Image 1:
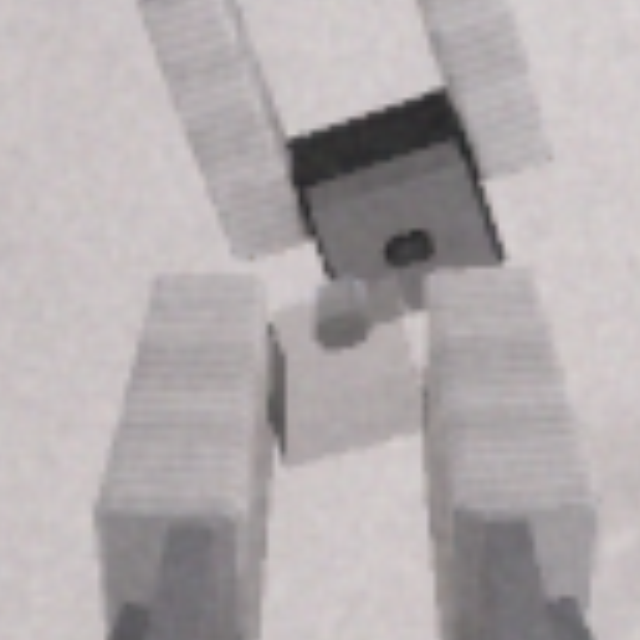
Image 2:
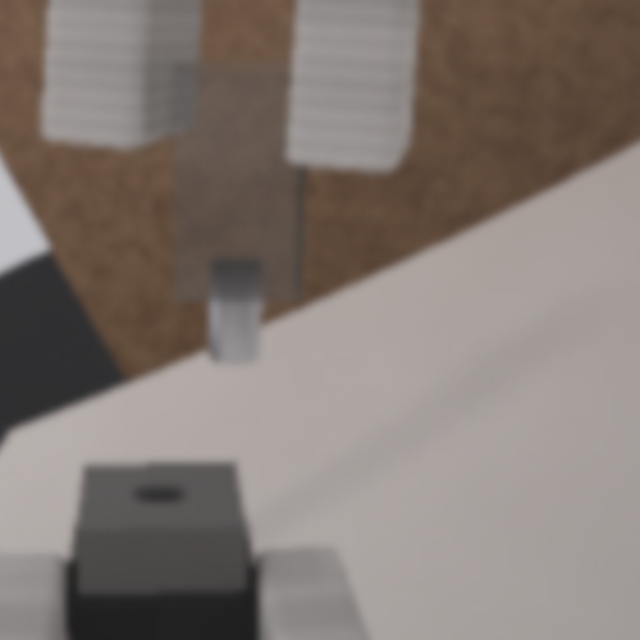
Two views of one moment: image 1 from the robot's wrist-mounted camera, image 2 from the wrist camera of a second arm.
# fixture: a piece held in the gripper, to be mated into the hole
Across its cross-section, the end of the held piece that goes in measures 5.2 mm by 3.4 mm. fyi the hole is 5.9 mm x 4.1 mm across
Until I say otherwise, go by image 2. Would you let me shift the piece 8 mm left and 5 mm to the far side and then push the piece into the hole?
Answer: Not yet. Tilt the piece's back end 4 deg to the far side, pivoting on its tip. Then make that move, and guide it straight in.
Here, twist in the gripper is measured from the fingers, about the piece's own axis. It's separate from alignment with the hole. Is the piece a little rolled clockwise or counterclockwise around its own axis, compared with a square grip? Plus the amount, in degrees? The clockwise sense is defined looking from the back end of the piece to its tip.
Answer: Can't tell exactly from this view: somewhere between 6 deg clockwise and 29 deg counterclockwise. I'd look again from closer, or from another side.
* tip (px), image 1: (338, 294)
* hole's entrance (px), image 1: (409, 249)
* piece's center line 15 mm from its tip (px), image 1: (343, 352)
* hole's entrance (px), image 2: (160, 493)
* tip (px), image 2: (234, 358)
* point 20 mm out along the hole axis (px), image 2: (157, 326)
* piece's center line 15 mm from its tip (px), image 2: (237, 216)
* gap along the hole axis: 18 mm
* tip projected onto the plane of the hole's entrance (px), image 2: (233, 515)
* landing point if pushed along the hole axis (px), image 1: (327, 227)
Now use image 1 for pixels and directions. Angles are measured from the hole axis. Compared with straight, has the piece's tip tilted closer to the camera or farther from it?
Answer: Farther from the camera.
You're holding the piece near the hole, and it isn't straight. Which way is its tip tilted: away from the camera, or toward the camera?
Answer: away
